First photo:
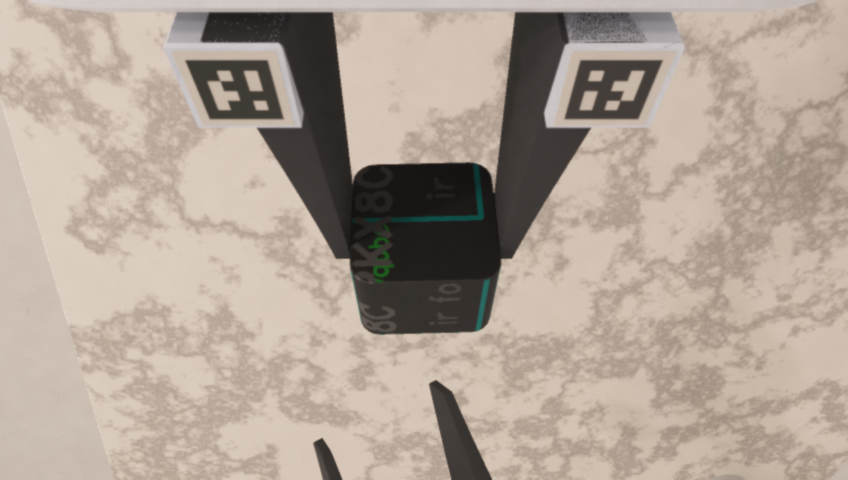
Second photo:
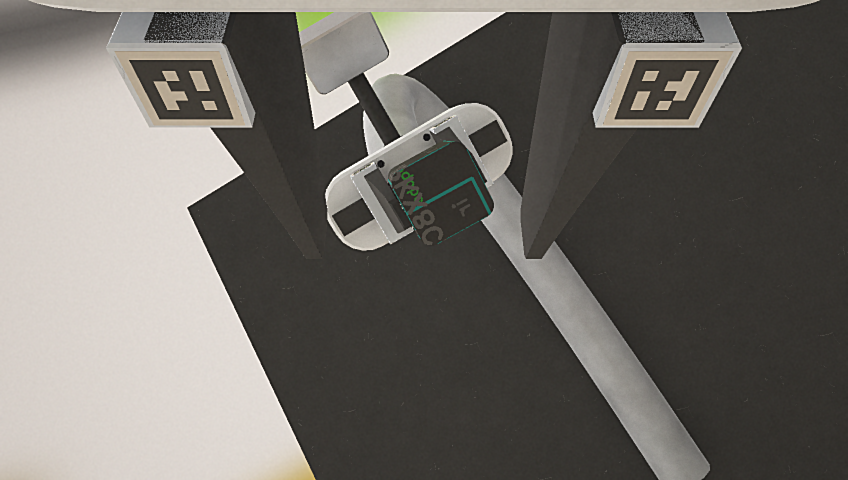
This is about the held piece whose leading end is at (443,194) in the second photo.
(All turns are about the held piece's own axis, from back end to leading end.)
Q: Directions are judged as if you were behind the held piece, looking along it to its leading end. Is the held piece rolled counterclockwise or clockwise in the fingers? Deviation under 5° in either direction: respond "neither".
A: neither
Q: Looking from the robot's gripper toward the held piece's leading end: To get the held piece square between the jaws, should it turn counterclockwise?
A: no
